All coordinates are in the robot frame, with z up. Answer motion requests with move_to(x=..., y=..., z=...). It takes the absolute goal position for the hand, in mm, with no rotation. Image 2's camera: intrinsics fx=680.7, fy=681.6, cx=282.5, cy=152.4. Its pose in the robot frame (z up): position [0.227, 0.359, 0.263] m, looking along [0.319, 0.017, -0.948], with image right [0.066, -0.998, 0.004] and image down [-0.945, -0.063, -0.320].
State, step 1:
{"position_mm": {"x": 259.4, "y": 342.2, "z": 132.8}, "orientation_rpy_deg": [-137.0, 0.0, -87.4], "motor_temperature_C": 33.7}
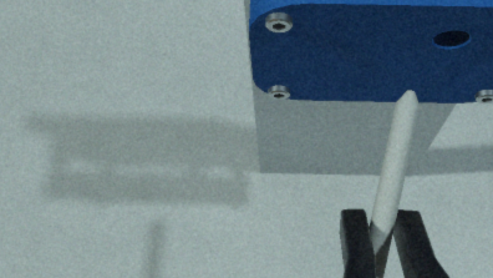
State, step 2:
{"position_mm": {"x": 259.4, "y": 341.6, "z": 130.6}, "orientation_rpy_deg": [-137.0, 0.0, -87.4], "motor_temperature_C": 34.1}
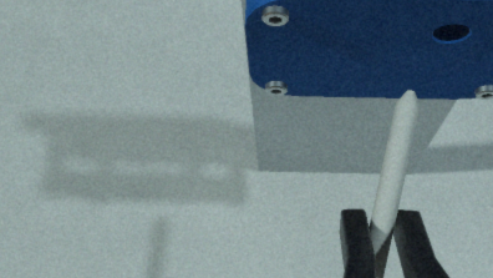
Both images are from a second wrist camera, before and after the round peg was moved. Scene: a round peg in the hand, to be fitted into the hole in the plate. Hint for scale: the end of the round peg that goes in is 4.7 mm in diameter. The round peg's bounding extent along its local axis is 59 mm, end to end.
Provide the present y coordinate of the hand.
341.6 mm
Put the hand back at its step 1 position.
move_to(x=259.4, y=342.2, z=132.8)
